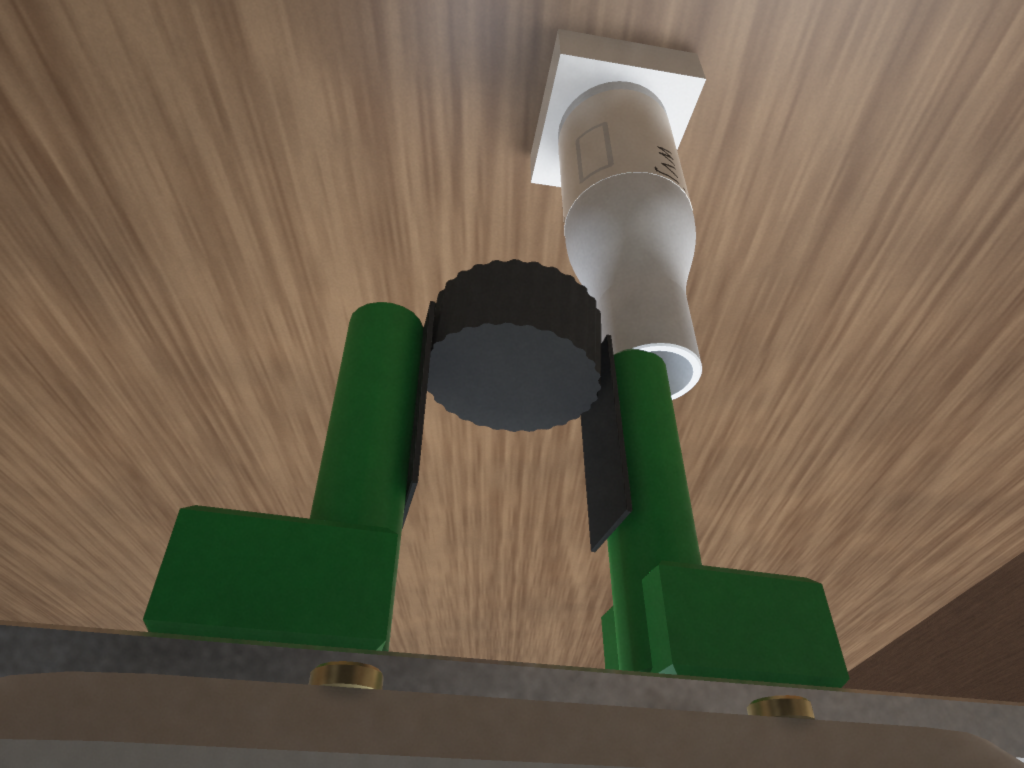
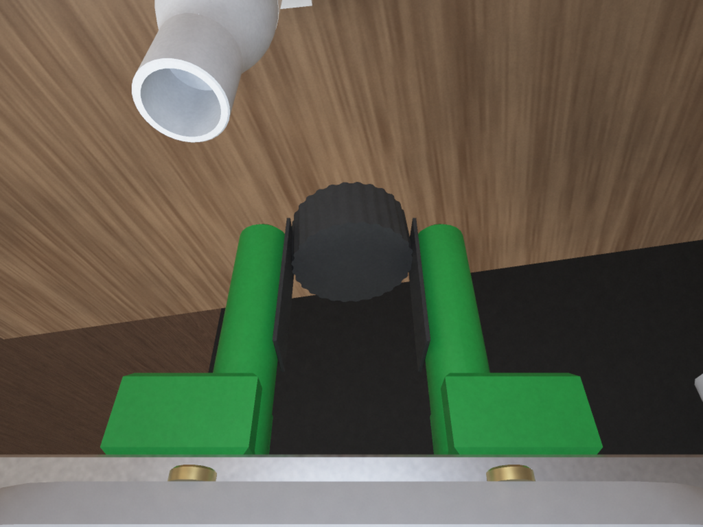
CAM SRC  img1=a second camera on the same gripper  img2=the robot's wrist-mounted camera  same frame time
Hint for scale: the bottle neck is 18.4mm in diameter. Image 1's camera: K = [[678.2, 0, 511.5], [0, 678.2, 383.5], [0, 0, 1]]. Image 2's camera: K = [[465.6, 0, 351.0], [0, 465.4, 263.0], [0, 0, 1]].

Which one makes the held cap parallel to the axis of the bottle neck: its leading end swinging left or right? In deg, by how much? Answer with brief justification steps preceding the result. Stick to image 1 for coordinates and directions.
Leading end at (517, 321)
10 mm back along its center line: (511, 376)
If it were straight, that would be at (517, 375)
The difference has a component of 6.4 px left
At about 7.35 px/mm, that's 6.4 / 7.35 = 0.9 mm
Its back end leans asin(0.9 / 10) = 5° that way, so its leading end points right
So: 5° left
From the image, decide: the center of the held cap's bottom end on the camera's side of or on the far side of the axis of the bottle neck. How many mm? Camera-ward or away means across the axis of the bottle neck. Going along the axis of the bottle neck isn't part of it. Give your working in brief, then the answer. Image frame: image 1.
Image 1: leading end at (517, 321), bottle neck at (652, 376)
Image 2: leading end at (349, 226), bottle neck at (181, 104)
Let g be the gap along the axis, d the offset away from image 1's camera, and s the offset to the right in image 1
s ≈ -21.0 mm
In image 1 it looks -10.9 mm out along the axis: 0.79 g + 0.61 d + 0.06 s = -10.9
In image 2 it looks 8.0 mm out along the axis: 0.61 g - 0.43 d + 0.66 s = 8.0
Solving: g = 12.9 mm, d = -32.5 mm
So: 32.5 mm to the camera's side
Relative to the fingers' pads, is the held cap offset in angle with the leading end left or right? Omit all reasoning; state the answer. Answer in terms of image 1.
Right
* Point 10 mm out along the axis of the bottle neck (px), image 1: (659, 420)
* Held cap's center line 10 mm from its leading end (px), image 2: (352, 261)
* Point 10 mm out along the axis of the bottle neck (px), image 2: (169, 136)
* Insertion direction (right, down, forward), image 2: [0.00, -0.79, 0.62]
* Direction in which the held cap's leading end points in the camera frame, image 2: [-0.07, -0.76, 0.65]
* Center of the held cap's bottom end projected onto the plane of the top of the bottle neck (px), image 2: (349, 184)
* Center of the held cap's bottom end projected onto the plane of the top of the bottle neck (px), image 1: (516, 261)
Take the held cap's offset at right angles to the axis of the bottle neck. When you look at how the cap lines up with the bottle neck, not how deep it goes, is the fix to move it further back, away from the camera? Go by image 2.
No
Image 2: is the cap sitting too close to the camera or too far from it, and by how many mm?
too far from the camera, 11.7 mm
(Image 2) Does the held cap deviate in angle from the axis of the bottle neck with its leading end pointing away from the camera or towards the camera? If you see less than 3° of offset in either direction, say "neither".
Away
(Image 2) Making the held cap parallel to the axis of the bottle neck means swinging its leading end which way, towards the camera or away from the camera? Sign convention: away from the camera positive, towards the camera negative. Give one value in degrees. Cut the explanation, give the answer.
-4
